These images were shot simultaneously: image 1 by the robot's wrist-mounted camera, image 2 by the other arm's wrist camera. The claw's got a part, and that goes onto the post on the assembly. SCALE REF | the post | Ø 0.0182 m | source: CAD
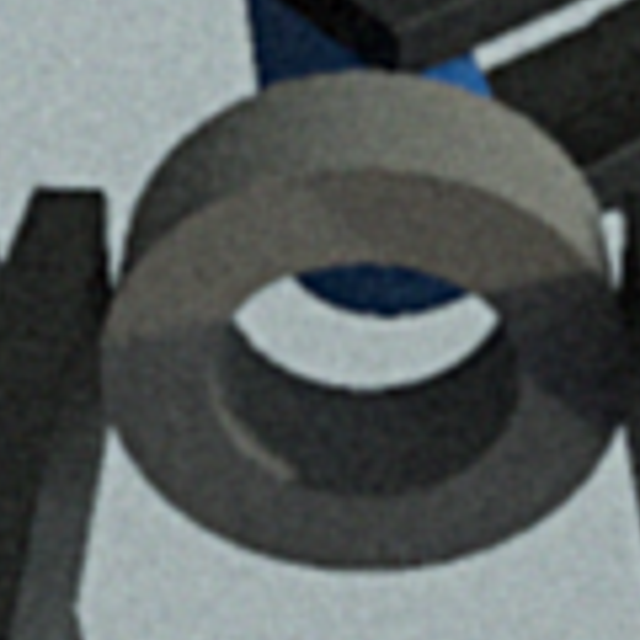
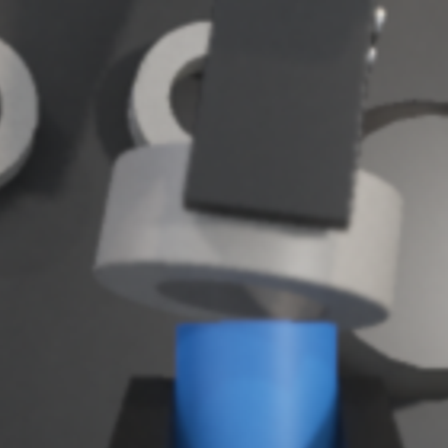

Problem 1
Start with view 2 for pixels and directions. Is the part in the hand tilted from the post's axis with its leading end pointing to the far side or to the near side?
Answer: near side

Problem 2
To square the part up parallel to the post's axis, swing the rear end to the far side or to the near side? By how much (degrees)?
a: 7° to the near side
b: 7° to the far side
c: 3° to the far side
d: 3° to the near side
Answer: a
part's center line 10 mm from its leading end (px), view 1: (365, 352)
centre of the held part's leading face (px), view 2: (241, 301)
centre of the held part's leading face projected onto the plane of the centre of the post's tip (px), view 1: (359, 249)
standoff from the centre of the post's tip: 0.32 cm
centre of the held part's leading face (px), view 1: (365, 276)
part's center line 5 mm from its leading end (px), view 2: (247, 261)

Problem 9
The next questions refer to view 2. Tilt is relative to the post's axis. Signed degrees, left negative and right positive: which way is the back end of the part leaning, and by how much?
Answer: +8°

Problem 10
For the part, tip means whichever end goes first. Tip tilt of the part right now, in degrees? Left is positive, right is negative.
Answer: +8°

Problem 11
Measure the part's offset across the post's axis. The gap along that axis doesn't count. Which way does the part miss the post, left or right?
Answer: left

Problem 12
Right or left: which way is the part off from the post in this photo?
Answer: It's off to the left.
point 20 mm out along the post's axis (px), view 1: (442, 410)
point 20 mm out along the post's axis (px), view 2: (256, 160)
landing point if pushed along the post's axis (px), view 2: (241, 327)

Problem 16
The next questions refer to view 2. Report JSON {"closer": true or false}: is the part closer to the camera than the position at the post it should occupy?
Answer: {"closer": false}
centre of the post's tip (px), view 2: (256, 326)
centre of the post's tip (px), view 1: (400, 230)
